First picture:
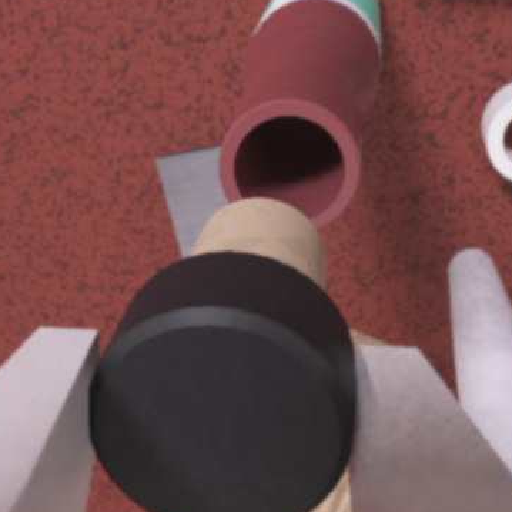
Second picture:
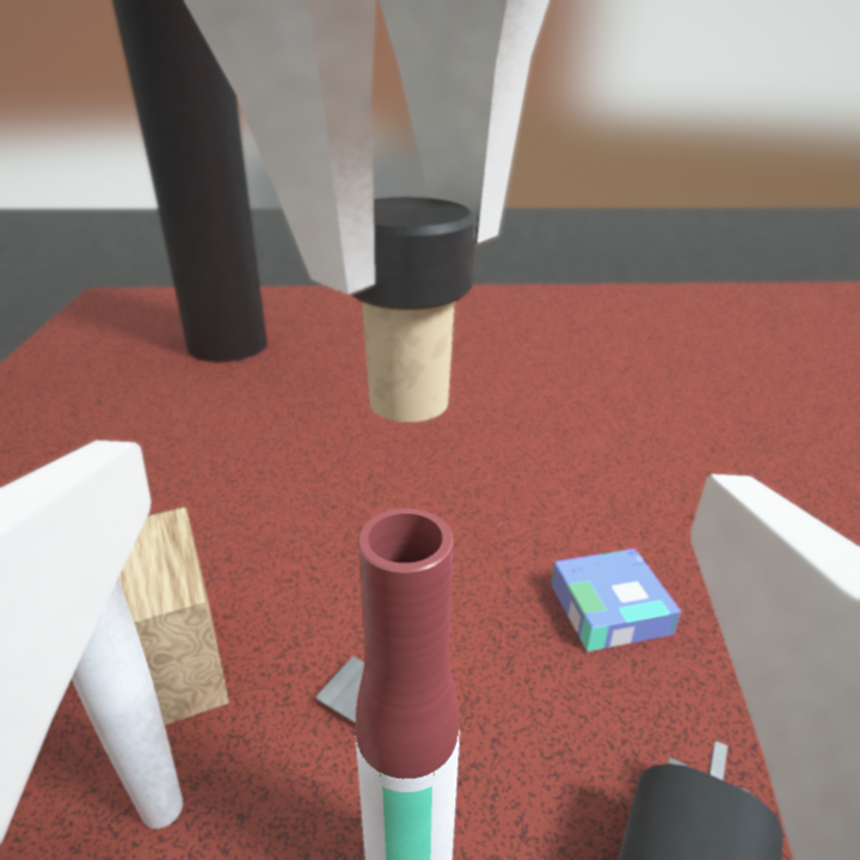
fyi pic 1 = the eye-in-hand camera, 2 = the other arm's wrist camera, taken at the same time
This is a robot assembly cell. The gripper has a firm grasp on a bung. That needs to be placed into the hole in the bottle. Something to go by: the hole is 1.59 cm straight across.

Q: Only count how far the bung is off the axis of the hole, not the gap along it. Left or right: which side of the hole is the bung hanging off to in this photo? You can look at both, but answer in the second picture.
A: right

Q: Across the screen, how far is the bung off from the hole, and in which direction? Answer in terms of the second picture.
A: 1 mm to the right

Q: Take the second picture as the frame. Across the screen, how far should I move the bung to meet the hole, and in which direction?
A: 1 mm to the left
